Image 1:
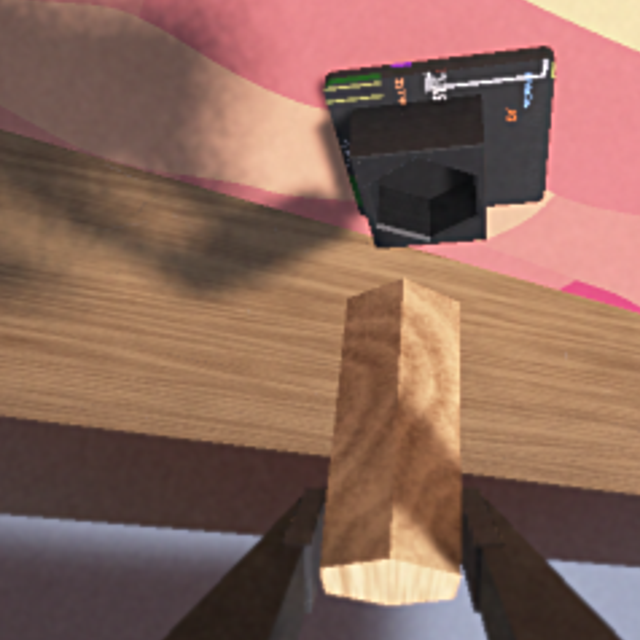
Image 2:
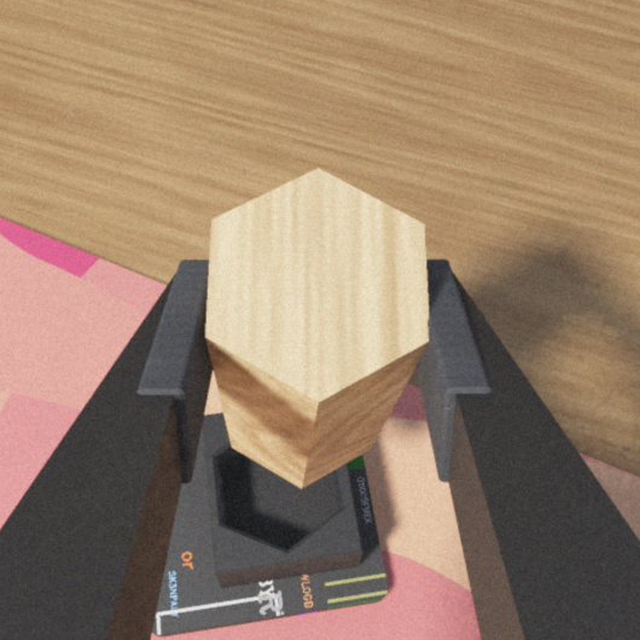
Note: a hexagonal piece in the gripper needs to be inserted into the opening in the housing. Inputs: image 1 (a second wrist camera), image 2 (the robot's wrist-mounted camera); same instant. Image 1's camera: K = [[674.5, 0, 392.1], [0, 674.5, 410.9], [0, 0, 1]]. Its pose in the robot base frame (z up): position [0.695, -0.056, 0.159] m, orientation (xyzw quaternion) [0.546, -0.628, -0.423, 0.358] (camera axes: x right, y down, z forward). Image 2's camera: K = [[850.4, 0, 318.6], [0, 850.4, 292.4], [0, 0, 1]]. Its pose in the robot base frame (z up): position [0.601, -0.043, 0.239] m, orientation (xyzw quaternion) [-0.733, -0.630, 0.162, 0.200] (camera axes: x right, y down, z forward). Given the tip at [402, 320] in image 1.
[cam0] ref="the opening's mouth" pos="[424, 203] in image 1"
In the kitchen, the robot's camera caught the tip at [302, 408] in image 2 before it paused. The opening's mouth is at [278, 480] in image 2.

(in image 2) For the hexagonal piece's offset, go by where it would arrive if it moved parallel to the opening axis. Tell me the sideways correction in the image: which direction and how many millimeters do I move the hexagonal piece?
Left, 6.4 mm
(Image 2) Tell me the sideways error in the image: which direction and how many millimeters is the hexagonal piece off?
Right, 6.4 mm
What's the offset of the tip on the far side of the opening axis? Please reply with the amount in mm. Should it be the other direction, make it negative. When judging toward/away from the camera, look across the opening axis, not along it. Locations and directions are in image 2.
+4.1
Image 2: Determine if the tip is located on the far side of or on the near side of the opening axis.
far side
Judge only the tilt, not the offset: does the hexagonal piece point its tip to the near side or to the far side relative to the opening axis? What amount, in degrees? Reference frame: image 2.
far side, 9°
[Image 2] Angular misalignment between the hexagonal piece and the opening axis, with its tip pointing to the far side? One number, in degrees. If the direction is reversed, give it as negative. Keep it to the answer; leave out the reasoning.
+9
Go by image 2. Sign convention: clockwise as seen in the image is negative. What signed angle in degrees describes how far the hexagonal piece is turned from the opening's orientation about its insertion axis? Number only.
-9
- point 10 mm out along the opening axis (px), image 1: [424, 230]
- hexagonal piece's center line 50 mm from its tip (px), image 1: [395, 480]
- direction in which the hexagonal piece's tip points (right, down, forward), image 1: [0.04, -0.86, 0.52]
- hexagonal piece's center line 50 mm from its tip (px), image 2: [311, 337]
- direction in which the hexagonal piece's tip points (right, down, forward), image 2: [-0.05, 0.37, 0.93]
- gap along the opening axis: 38.0 mm
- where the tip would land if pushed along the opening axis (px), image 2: [302, 463]
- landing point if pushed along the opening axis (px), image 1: [403, 212]
